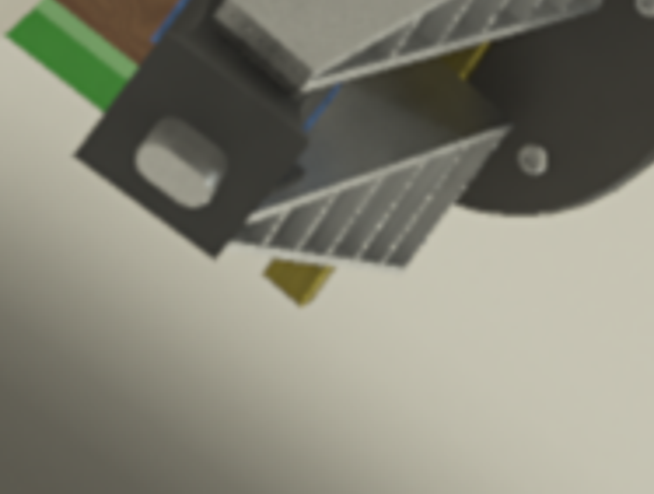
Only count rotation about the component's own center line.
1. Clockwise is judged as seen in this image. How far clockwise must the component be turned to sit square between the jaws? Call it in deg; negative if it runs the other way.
-4.3
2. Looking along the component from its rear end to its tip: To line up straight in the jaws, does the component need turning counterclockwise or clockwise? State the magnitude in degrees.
4.3° clockwise
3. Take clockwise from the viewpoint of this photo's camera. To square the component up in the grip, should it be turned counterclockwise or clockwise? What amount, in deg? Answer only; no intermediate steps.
4.3° counterclockwise
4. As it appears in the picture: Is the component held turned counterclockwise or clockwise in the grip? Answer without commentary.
clockwise
